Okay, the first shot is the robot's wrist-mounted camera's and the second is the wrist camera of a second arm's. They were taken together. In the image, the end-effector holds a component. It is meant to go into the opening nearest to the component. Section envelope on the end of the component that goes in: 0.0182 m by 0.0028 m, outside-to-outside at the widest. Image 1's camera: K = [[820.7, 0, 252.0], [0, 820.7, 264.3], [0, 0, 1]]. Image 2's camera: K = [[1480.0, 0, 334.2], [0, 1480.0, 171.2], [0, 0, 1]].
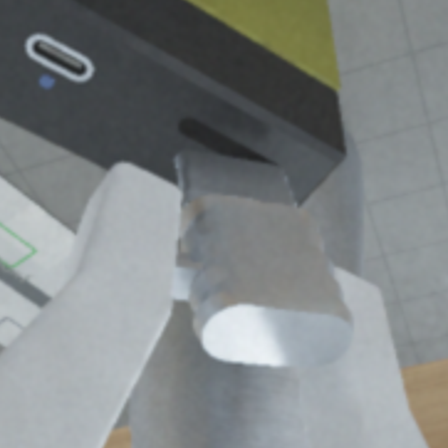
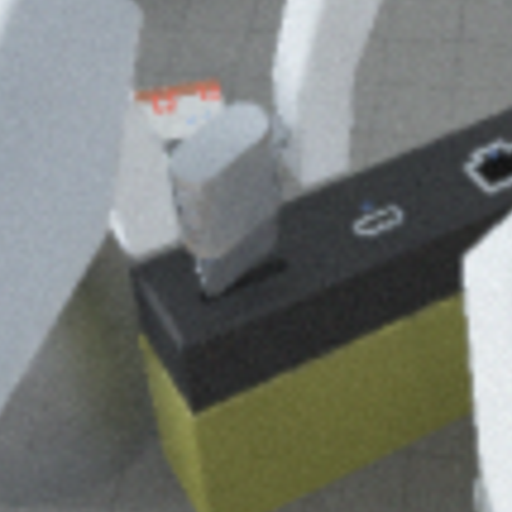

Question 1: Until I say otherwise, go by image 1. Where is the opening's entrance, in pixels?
(230, 149)
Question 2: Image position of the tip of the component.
(230, 164)
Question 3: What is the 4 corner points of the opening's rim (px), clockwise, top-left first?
(186, 114), (284, 167), (271, 181), (174, 130)
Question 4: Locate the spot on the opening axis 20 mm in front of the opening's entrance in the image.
(228, 232)
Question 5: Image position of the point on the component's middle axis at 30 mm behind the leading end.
(265, 288)
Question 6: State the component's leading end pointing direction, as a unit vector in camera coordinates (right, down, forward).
[-0.17, -0.63, 0.76]
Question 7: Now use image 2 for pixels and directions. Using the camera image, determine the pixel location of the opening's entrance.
(243, 280)
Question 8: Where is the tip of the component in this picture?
(241, 266)
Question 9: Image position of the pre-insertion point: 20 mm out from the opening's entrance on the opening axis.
(234, 206)
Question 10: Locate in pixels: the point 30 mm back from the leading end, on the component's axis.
(224, 173)
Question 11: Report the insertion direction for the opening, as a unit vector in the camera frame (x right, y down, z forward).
[0.04, 0.72, 0.69]
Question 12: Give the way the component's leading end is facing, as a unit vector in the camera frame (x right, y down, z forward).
[0.04, 0.58, 0.81]
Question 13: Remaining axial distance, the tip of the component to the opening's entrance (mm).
4.0 mm
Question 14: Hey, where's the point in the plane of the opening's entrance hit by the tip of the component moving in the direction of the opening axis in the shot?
(243, 280)
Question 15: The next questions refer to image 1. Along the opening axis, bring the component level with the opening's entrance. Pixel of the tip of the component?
(230, 149)
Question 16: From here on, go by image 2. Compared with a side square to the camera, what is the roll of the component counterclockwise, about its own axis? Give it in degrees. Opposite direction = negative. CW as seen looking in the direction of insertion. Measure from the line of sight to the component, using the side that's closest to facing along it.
35
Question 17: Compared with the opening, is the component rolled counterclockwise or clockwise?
counterclockwise
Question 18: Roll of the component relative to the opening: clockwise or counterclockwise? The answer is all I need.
counterclockwise
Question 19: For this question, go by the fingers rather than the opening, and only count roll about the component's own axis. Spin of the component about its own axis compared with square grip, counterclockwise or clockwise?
counterclockwise
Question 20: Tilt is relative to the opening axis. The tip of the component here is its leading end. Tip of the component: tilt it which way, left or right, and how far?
2° to the left
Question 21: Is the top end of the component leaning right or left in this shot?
Left.
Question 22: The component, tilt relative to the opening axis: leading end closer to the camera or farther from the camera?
farther
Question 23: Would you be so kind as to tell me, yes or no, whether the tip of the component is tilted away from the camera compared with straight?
Yes
